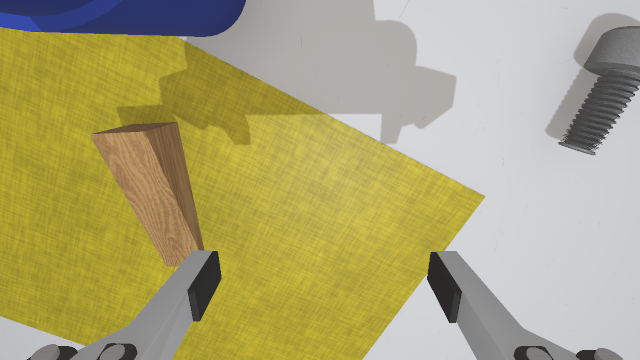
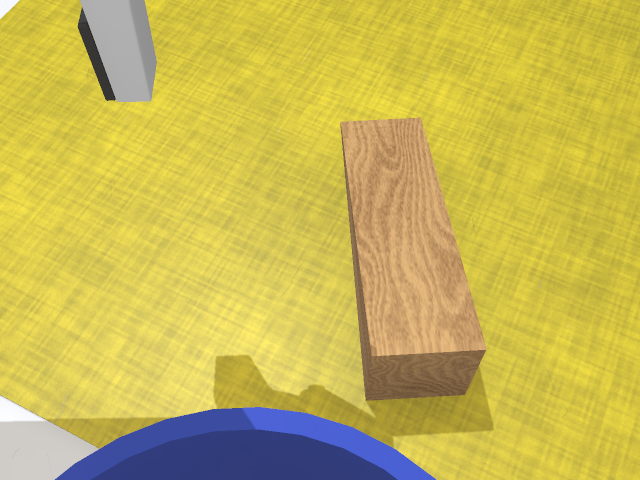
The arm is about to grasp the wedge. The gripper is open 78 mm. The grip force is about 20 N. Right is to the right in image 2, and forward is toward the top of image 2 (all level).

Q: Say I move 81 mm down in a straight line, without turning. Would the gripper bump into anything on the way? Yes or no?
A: No
